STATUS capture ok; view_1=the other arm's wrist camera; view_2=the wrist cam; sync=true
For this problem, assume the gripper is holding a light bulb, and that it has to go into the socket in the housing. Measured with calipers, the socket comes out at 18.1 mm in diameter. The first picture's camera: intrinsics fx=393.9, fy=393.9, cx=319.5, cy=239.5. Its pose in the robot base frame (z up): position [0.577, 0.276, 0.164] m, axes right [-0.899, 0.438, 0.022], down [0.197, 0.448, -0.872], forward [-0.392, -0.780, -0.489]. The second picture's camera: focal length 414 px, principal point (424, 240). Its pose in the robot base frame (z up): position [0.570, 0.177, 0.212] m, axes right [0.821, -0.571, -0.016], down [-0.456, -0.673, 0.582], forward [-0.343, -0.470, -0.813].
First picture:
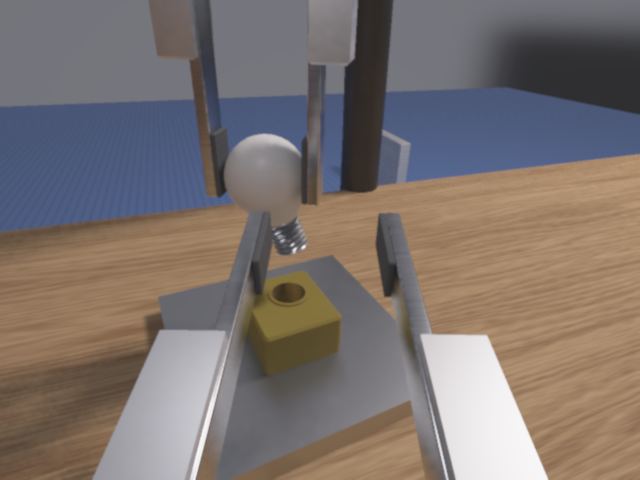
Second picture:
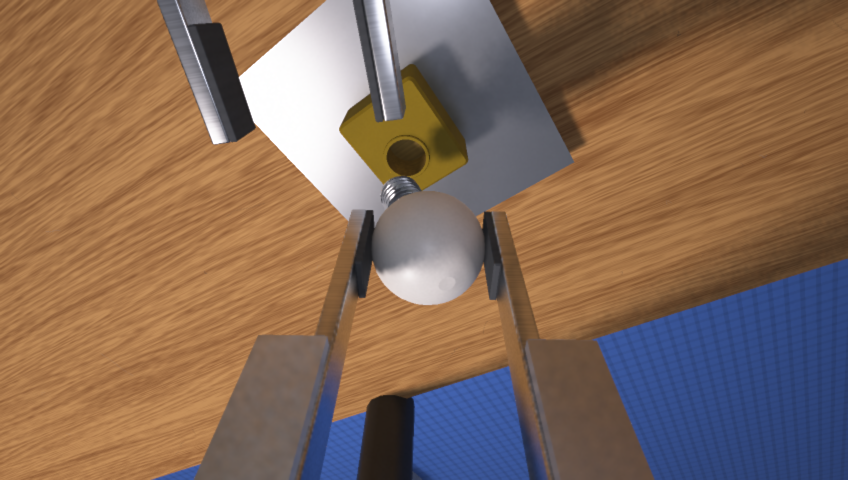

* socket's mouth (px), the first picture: (288, 292)
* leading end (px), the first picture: (292, 248)
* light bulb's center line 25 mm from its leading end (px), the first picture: (276, 203)
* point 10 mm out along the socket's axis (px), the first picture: (288, 276)
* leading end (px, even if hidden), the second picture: (399, 193)
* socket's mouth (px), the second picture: (406, 158)
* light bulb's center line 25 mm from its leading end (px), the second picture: (416, 225)
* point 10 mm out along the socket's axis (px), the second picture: (405, 167)
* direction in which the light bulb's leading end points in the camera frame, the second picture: [-0.29, -0.56, 0.77]
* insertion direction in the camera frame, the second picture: [0.02, -0.58, 0.81]
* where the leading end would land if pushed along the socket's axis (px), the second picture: (402, 166)
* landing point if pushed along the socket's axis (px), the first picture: (293, 288)

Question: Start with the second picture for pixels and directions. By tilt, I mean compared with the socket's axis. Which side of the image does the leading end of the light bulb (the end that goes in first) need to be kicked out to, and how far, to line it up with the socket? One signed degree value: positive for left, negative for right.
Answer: -18°

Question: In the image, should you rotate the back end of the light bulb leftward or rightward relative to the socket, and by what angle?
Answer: Leftward, 18°

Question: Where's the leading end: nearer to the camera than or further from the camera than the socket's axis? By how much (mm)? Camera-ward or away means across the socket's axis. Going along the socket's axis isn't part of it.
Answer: further, 4.2 mm

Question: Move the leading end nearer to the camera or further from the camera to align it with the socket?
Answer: nearer

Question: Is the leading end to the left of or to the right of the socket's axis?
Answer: left

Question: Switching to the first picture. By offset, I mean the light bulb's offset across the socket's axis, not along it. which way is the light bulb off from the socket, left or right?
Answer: right

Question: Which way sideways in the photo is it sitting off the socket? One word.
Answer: right
